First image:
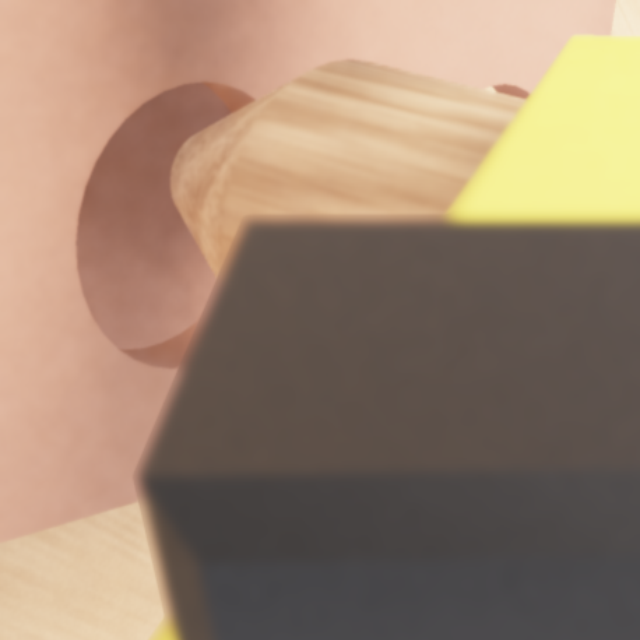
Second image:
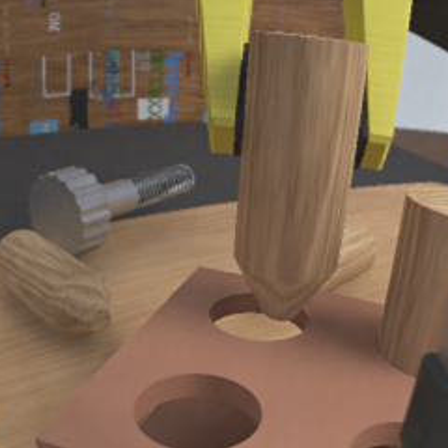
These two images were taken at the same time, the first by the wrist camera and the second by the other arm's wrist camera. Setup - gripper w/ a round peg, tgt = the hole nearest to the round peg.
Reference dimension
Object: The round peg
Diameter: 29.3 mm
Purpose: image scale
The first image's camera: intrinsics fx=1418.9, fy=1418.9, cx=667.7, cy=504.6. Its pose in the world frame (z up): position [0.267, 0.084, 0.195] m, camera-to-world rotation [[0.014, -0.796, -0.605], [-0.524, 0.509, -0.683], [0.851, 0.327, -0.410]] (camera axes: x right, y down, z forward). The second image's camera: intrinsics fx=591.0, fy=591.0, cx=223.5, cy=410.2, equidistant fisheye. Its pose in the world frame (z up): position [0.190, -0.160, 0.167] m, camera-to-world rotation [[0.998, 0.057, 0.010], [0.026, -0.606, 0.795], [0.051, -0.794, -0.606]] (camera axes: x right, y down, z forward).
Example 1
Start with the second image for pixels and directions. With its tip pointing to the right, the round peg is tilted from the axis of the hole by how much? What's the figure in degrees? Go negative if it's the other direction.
-1
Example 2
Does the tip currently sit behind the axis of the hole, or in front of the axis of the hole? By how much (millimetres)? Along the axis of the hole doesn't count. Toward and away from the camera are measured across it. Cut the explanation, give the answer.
in front, 0.6 mm
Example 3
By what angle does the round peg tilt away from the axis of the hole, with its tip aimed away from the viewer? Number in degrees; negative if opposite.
0
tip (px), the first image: [206, 177]
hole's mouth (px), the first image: [197, 229]
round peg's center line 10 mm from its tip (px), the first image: [280, 200]
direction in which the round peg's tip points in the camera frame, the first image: [-0.85, -0.32, 0.41]
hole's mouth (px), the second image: [259, 315]
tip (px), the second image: [279, 313]
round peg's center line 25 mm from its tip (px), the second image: [288, 233]
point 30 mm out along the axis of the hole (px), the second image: [267, 219]
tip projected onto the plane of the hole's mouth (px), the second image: [278, 318]
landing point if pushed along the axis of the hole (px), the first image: [195, 173]
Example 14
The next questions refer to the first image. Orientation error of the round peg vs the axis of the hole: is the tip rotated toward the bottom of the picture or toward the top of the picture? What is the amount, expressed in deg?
down, 1 degree
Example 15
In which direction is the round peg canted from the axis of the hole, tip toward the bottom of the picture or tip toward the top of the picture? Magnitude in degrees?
down, 1 degree
